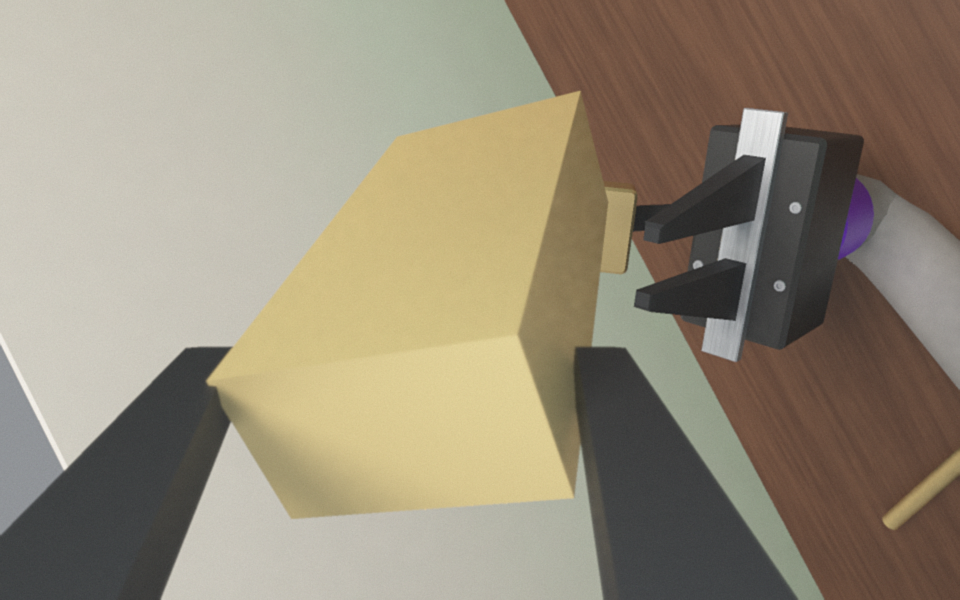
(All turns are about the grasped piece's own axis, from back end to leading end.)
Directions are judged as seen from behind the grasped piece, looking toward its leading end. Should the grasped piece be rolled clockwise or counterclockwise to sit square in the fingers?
Clockwise
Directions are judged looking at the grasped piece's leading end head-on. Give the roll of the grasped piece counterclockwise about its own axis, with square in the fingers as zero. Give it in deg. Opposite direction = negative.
-18
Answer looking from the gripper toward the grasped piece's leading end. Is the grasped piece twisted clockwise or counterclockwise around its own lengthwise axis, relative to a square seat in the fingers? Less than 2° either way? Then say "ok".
Counterclockwise
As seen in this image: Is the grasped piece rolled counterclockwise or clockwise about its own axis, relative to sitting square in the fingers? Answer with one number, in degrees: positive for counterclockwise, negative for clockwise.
18
